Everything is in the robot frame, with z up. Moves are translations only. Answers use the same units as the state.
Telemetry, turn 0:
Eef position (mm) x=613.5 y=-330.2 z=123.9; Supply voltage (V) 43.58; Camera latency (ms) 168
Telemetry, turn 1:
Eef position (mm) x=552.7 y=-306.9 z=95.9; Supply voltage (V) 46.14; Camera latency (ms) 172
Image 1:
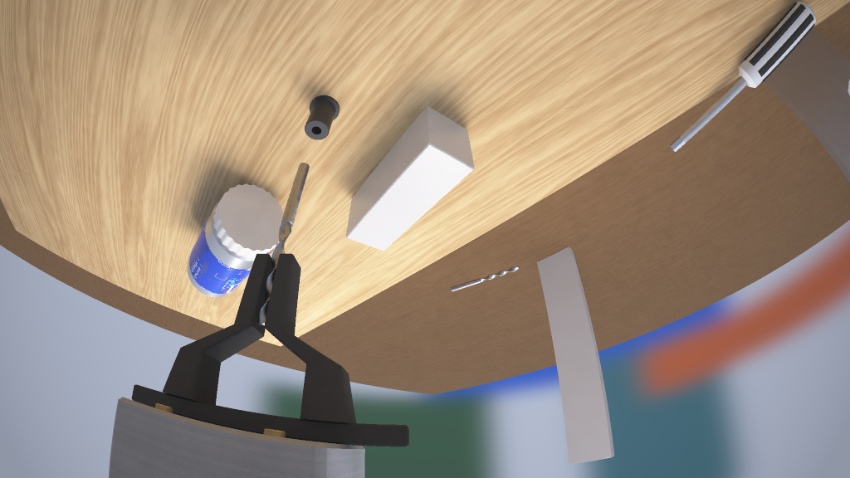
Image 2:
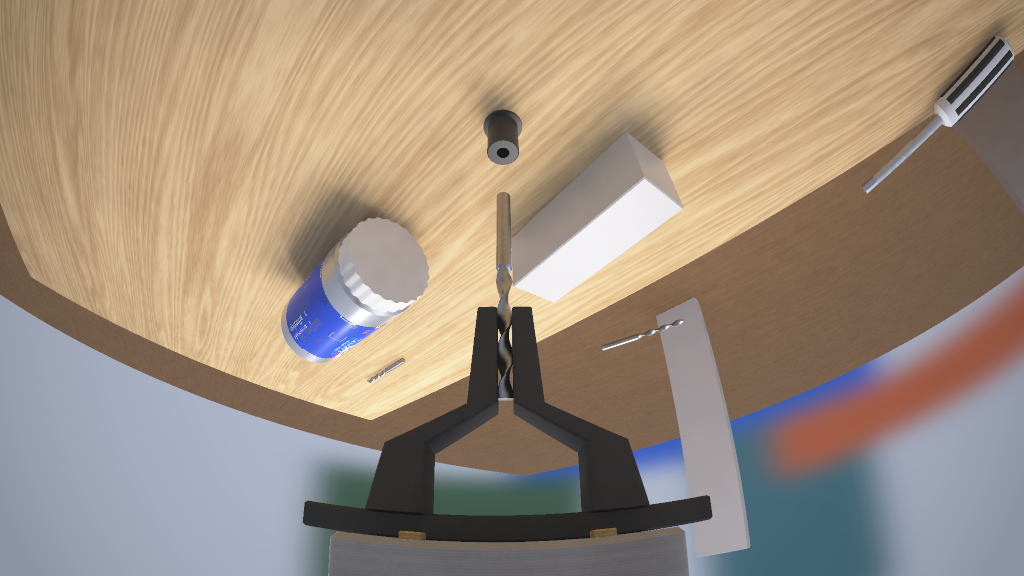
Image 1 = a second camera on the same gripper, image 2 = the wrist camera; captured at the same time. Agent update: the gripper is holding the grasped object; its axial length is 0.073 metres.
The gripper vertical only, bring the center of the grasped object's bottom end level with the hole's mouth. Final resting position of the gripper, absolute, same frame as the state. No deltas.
x=552.7 y=-306.9 z=69.7

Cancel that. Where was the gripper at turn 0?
x=613.5 y=-330.2 z=123.9
